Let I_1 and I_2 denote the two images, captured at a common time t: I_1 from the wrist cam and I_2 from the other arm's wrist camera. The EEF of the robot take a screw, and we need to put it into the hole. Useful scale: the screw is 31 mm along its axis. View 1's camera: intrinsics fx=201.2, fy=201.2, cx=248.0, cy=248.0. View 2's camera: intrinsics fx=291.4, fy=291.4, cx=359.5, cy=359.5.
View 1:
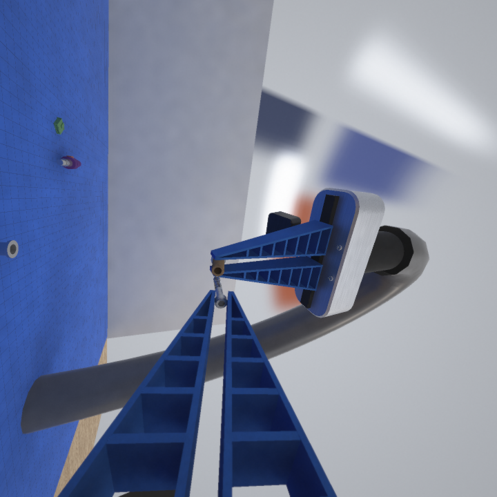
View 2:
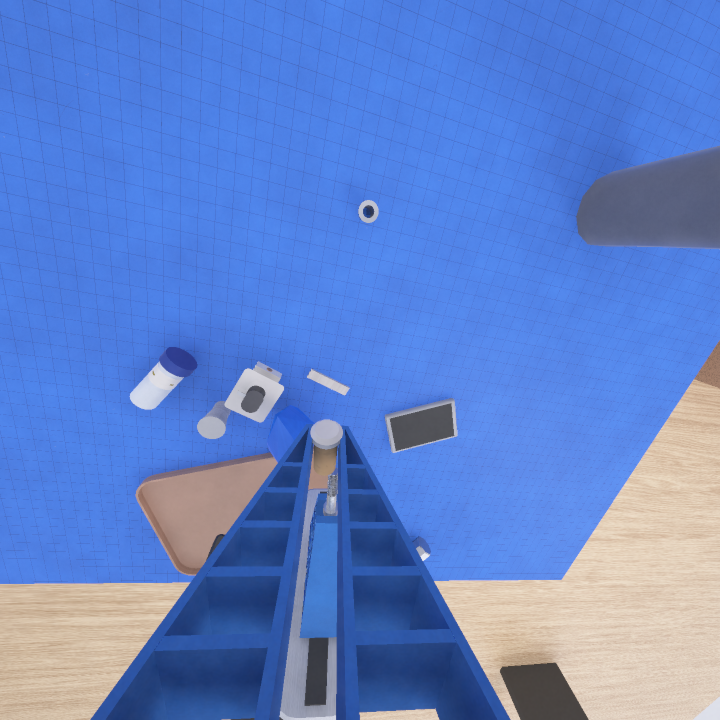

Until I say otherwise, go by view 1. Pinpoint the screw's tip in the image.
[216, 278]

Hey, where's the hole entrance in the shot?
[217, 270]

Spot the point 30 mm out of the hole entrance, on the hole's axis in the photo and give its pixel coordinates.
[216, 291]

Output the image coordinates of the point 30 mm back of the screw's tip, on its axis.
[221, 302]

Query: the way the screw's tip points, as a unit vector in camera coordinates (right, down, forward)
[-0.24, -0.35, 0.90]

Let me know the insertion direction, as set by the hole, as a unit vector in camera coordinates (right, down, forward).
[-0.12, -0.34, 0.93]

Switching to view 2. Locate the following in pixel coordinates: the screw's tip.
[333, 471]

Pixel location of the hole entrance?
[324, 466]

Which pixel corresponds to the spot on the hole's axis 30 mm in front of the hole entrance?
[322, 499]

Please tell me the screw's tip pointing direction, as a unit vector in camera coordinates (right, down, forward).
[0.10, -0.86, -0.50]

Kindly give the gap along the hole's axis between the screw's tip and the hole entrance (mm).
4.7 mm

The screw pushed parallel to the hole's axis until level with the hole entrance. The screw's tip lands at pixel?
[334, 465]

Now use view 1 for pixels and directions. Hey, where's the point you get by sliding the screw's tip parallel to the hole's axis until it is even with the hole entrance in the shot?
[216, 275]

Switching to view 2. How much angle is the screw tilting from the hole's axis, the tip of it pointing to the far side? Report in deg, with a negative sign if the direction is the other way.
7

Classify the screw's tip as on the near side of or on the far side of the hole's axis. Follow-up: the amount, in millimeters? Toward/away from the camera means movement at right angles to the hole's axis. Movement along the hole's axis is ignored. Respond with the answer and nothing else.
Far side, 0.7 mm

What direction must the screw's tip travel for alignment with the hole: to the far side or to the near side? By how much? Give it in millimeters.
Near side, 0.7 mm

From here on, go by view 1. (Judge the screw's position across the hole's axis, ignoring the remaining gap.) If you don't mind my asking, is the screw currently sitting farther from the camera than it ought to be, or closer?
farther
